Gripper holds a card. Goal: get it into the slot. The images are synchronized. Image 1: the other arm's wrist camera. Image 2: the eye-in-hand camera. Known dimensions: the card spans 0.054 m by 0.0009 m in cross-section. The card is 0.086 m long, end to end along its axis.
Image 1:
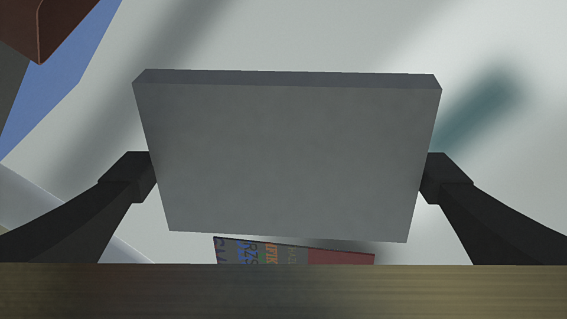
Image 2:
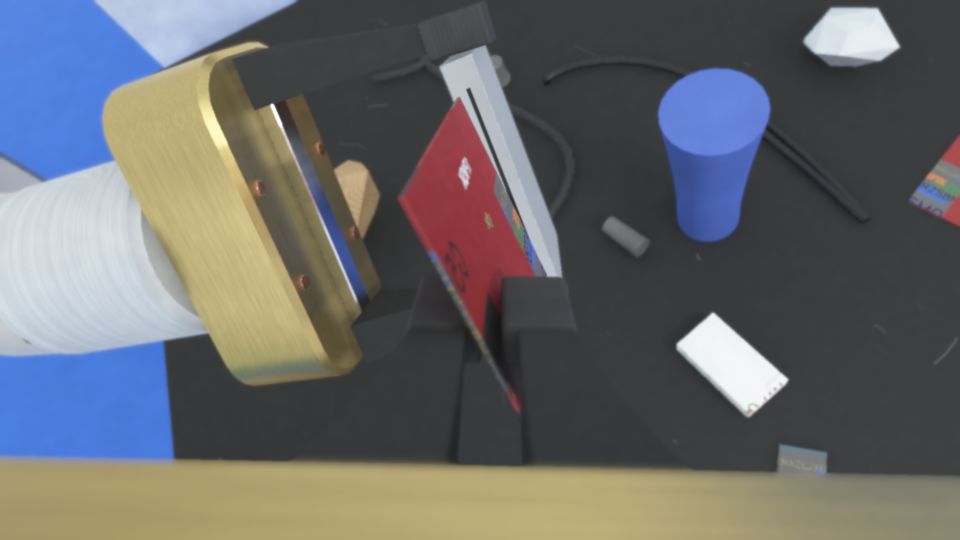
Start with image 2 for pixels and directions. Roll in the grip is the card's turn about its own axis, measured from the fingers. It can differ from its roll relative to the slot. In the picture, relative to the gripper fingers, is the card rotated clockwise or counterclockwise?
It's rotated counterclockwise.

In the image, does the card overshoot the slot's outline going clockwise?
No.

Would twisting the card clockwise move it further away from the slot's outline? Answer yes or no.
No
